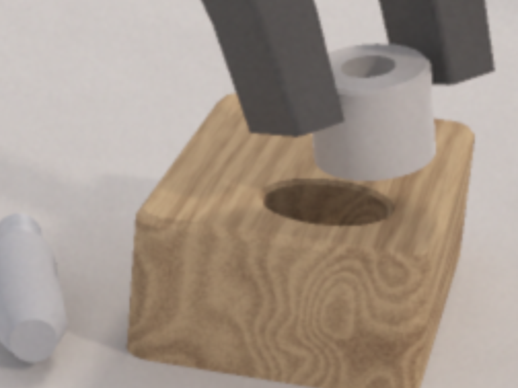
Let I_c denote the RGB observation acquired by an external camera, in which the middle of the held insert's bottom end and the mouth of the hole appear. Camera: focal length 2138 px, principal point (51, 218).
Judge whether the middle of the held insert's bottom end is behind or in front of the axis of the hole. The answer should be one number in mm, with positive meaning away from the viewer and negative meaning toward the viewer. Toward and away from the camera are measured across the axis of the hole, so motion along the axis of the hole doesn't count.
4.7
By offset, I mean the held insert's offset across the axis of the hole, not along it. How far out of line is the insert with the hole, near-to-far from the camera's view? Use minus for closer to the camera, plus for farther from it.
+4.7 mm
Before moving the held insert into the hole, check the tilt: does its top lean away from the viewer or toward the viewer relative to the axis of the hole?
toward
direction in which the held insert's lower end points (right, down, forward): [0.13, 0.89, 0.45]
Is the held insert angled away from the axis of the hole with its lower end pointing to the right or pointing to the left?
right
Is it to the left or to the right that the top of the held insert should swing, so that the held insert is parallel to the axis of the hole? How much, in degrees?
right, 9°
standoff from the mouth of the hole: 7.8 mm
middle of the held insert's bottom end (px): (374, 153)
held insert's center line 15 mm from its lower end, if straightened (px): (383, 69)
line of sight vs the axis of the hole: 70°
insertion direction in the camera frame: [-0.05, 0.93, 0.36]
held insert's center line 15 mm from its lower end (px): (368, 73)
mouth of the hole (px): (326, 201)
